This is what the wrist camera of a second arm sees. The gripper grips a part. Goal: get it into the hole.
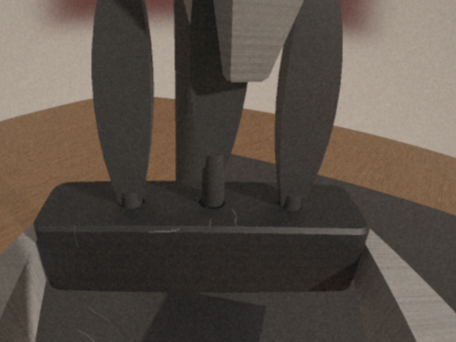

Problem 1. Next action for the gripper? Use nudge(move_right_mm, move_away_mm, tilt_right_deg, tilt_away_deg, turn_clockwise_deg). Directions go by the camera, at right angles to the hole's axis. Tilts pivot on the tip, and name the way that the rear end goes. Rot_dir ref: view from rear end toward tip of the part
nudge(-0.1, 0.1, 0, 0, 0)
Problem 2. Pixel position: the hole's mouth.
[211, 202]
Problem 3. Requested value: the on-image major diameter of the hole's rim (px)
25
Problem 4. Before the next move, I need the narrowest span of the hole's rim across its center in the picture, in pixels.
13
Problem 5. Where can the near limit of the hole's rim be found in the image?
[211, 208]
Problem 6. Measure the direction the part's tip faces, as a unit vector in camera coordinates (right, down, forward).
[-0.03, 0.79, 0.61]
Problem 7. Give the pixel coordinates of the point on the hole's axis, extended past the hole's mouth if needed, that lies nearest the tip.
[211, 201]
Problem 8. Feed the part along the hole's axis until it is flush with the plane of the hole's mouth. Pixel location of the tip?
[212, 202]
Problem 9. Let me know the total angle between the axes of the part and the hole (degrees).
0
